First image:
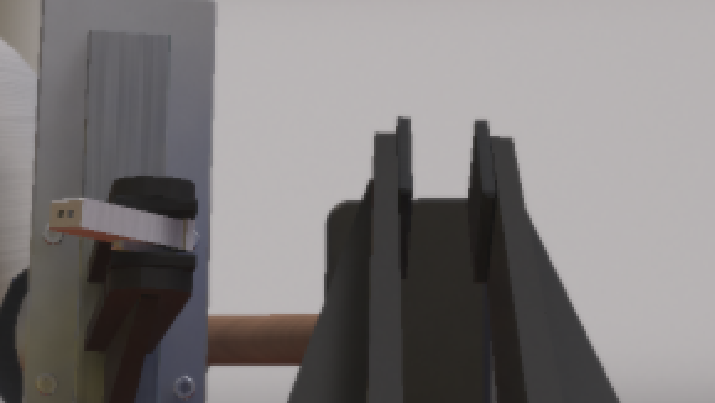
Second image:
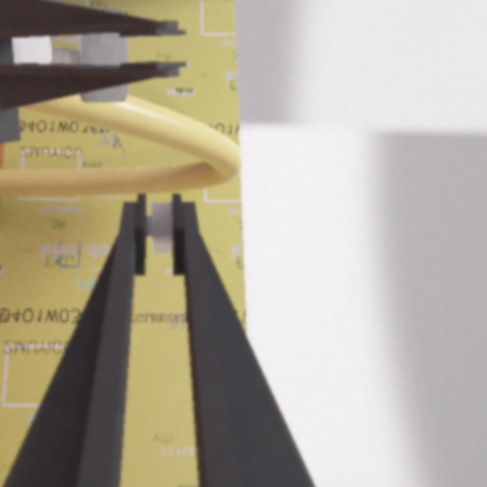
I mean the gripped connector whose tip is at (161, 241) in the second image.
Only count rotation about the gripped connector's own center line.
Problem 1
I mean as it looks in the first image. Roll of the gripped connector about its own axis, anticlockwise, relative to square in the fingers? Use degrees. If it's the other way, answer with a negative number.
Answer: -2

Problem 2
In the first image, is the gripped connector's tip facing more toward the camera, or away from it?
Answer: toward
